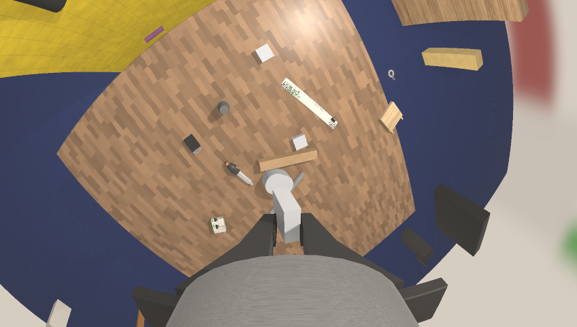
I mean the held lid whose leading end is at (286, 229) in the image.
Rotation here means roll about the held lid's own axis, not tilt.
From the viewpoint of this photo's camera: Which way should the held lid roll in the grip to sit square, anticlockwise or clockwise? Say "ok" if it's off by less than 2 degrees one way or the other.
clockwise
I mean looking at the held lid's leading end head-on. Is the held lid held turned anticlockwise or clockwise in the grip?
clockwise
